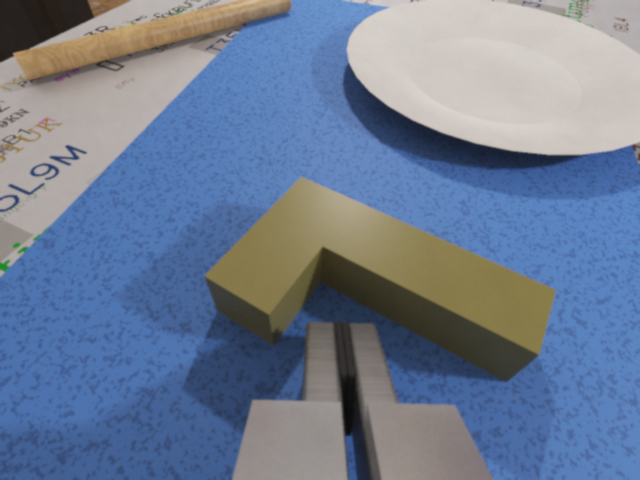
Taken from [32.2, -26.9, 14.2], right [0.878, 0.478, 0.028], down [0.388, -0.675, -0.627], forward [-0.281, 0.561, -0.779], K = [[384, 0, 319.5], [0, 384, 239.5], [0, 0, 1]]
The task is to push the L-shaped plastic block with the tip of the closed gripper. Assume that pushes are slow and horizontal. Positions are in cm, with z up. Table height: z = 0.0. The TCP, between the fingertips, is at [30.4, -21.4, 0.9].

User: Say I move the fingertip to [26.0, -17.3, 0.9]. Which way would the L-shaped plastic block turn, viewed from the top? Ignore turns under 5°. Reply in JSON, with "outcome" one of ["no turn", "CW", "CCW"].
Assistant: {"outcome": "CW"}
